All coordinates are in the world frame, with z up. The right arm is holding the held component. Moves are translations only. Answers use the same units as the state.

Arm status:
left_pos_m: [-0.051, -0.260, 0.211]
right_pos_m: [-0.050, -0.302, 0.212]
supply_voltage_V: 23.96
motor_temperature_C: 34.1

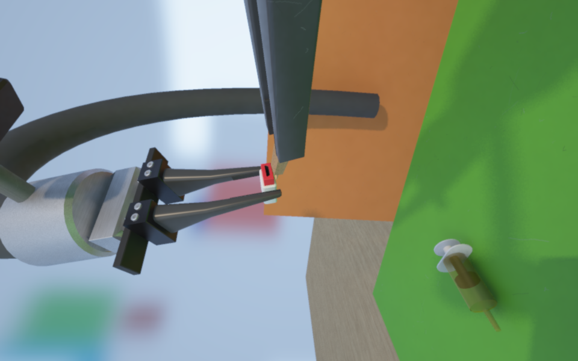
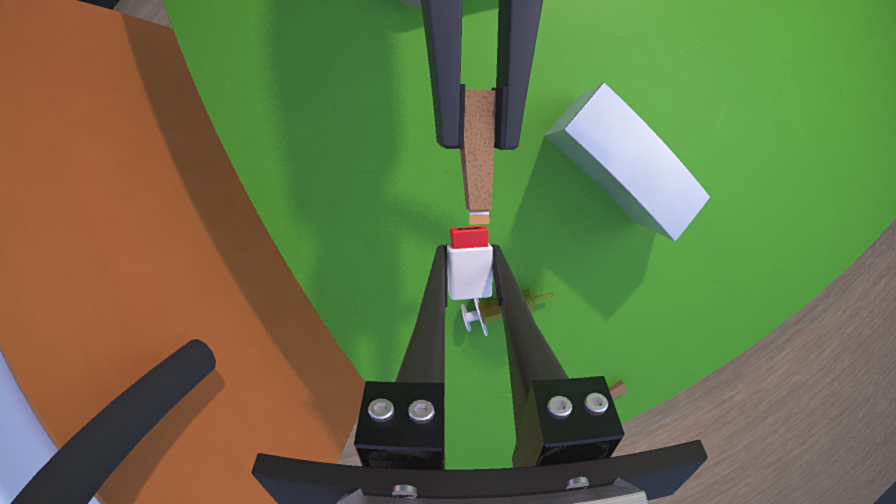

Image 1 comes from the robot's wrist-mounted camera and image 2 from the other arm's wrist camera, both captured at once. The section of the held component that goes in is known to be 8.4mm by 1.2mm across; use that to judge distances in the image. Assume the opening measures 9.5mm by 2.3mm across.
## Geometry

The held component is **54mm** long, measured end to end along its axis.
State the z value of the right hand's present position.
0.212
